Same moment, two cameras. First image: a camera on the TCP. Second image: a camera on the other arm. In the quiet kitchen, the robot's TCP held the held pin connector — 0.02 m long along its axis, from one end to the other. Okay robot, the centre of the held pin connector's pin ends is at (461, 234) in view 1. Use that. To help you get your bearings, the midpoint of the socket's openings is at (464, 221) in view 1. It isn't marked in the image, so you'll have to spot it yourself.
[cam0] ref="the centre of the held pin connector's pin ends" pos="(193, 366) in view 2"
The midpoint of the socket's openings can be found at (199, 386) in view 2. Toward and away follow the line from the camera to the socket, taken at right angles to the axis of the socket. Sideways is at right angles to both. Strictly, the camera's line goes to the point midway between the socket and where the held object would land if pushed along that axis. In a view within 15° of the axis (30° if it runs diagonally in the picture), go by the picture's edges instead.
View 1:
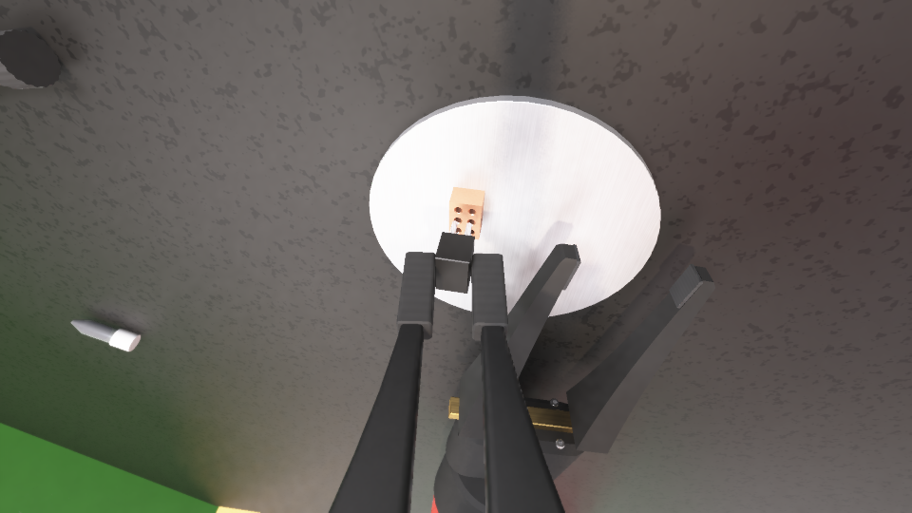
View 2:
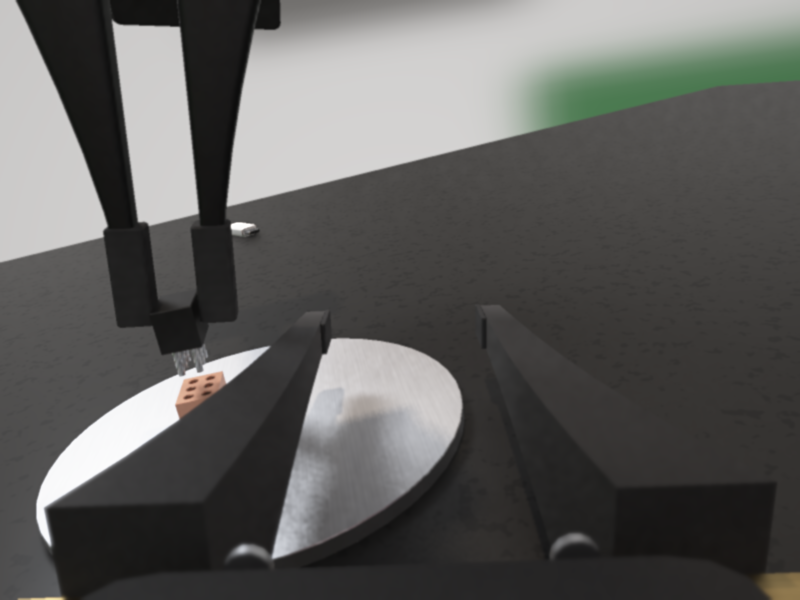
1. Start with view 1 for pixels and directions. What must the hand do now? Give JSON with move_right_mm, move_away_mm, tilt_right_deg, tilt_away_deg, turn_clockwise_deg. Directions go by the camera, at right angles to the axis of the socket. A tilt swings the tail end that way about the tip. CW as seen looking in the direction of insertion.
{"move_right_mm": -0.1, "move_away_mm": 0.1, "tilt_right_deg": 0, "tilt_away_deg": 0, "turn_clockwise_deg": 0}
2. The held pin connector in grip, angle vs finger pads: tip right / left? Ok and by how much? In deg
9 deg right
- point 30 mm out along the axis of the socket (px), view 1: (450, 283)
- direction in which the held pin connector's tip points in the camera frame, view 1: [0.17, -0.72, 0.67]
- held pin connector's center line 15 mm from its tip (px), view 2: (180, 318)
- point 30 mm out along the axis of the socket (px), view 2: (171, 291)
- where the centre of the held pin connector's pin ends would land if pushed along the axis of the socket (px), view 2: (200, 386)
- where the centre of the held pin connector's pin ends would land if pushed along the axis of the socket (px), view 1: (464, 221)
